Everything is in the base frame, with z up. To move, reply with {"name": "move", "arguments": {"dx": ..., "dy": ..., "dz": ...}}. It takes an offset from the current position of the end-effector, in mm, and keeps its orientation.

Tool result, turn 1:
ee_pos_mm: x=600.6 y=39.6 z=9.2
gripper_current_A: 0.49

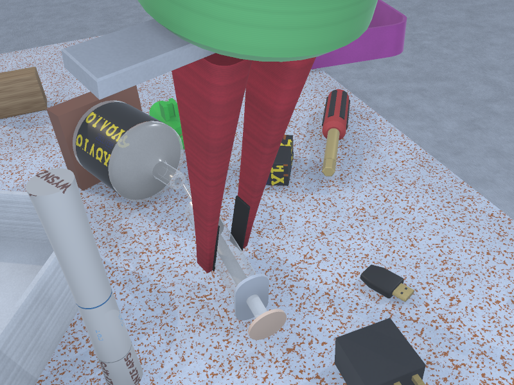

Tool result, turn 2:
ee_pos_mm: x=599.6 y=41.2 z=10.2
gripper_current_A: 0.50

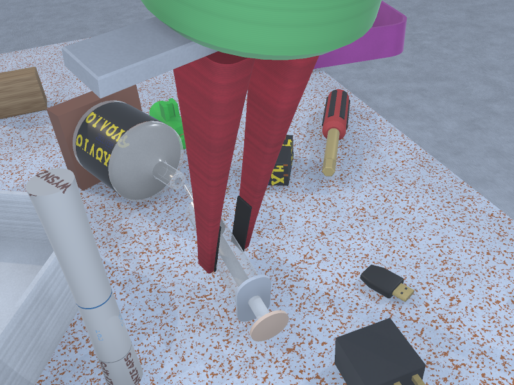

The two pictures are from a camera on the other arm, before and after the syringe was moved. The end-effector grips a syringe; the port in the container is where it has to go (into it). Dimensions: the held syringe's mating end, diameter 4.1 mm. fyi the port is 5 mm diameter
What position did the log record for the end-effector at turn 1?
x=600.6 y=39.6 z=9.2

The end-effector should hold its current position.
{"name": "move", "arguments": {"dx": 0.0, "dy": 0.0, "dz": 0.0}}
